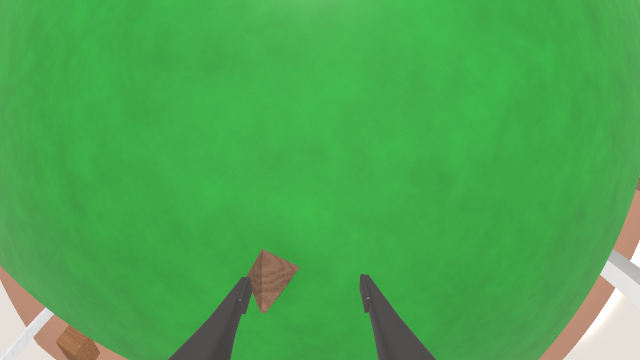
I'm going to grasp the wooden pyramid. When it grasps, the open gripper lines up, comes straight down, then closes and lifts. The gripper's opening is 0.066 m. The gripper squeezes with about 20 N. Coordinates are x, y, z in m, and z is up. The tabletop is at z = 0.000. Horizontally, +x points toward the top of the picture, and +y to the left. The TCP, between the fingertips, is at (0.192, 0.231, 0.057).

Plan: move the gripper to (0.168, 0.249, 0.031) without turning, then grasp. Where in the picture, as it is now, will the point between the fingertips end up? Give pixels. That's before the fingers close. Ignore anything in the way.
(282, 285)

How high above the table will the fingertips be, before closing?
0.031 m

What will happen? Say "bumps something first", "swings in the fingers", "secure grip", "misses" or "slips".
slips
